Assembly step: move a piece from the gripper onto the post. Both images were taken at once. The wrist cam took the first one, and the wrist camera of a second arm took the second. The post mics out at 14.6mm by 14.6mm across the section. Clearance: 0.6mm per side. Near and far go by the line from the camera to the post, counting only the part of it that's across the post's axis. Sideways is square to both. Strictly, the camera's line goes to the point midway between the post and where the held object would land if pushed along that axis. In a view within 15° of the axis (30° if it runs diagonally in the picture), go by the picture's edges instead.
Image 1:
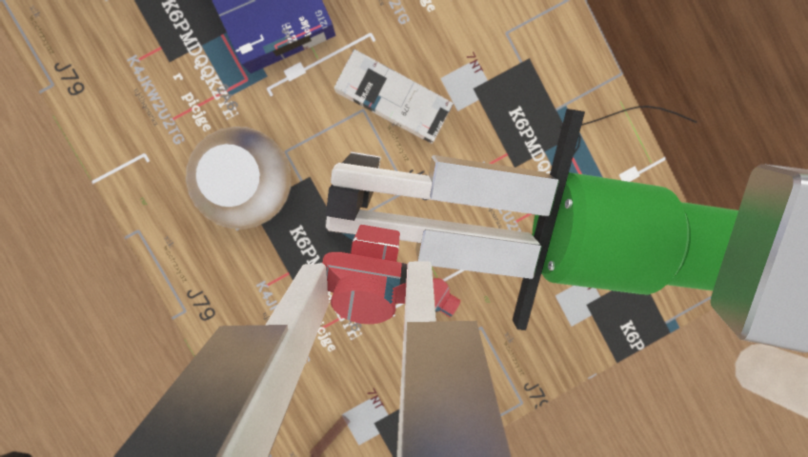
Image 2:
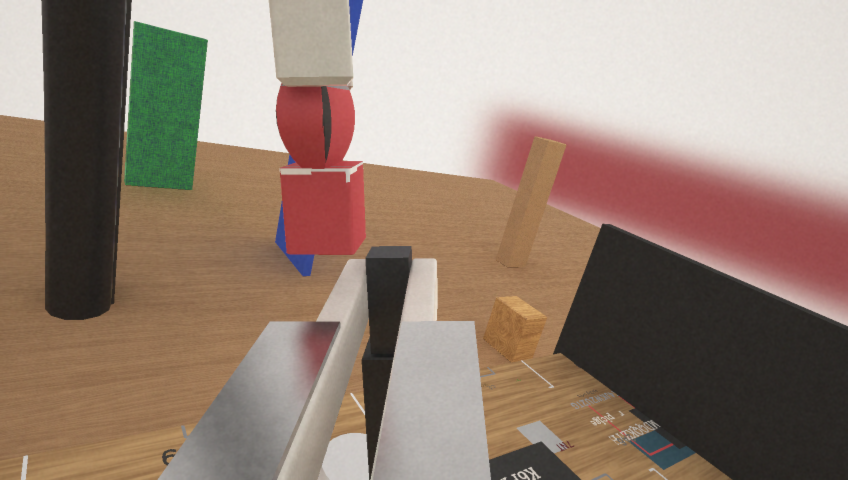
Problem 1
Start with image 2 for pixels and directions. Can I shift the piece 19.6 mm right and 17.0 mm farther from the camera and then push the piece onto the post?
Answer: Yes. It's already straight, so go ahead.

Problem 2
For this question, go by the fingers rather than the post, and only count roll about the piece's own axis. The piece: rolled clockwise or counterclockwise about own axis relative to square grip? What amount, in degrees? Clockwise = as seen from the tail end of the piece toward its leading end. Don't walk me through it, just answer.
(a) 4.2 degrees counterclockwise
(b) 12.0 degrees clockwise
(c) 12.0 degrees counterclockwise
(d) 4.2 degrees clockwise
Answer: b

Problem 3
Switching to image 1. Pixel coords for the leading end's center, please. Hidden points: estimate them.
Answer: x=376, y=246

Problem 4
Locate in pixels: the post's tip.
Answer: x=341, y=204

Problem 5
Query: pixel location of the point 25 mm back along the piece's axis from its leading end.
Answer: x=372, y=265

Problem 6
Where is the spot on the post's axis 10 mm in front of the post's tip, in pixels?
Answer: x=338, y=209

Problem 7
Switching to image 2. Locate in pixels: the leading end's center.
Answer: x=328, y=245

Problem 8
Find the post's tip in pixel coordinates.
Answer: x=389, y=251

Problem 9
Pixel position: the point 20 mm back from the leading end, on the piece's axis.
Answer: x=324, y=180

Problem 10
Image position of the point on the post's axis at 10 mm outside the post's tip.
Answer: x=388, y=224

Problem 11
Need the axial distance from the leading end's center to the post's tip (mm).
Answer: 8.2

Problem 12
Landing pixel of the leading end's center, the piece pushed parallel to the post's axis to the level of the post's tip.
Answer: x=330, y=270

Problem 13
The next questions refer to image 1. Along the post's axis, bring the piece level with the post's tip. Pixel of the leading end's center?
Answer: x=378, y=241

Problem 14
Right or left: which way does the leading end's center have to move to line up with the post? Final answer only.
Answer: left

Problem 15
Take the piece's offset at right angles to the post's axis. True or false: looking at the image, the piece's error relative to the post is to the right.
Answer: True
